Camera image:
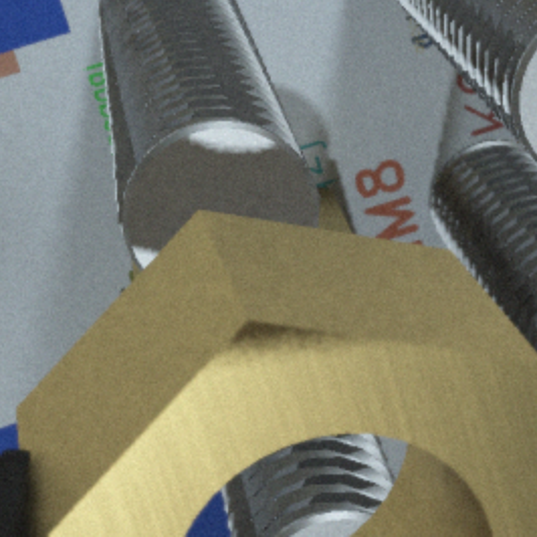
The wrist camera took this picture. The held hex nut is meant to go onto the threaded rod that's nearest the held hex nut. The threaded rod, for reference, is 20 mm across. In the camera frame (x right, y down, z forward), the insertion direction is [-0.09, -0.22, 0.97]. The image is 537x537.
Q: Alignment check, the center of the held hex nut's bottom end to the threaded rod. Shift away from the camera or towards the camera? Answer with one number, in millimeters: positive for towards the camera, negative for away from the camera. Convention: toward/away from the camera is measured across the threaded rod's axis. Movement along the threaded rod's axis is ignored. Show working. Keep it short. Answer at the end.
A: Leading end at (272, 438), threaded rod at (221, 217)
Gap along the axis ≈ 37.5 mm
Pushed straight on, it lands at (216, 219)
Its miss has a component of 1.2 px away from the camera
Scale that way ≈ 9.59 px/mm
Offset = 1.2 / 9.59 = 0.1 mm
So: +0.1

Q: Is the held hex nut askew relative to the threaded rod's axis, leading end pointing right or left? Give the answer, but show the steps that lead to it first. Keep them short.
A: Leading end at (272, 438)
10 mm back along its center line: (306, 521)
If it were straight, that would be at (294, 526)
The difference has a component of 12.3 px right
At about 15.58 px/mm, that's 12.3 / 15.58 = 0.8 mm
Its back end leans asin(0.8 / 10) = 5° that way, so its leading end points left
So: left

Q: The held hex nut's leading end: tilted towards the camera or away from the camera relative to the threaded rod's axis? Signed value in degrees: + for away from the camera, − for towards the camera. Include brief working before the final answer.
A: Leading end at (272, 438)
10 mm back along its center line: (306, 521)
If it were straight, that would be at (294, 526)
The difference has a component of 1.6 px towards the camera
At about 13.6 px/mm, that's 1.6 / 13.6 = 0.1 mm
Its back end leans asin(0.1 / 10) = 1° that way, so its leading end points away from the camera
So: +1
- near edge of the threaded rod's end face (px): (199, 131)
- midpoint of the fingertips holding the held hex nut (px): (311, 516)
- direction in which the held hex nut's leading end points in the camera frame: [-0.17, -0.19, 0.97]
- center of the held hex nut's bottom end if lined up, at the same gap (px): (278, 435)
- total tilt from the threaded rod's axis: 5 degrees
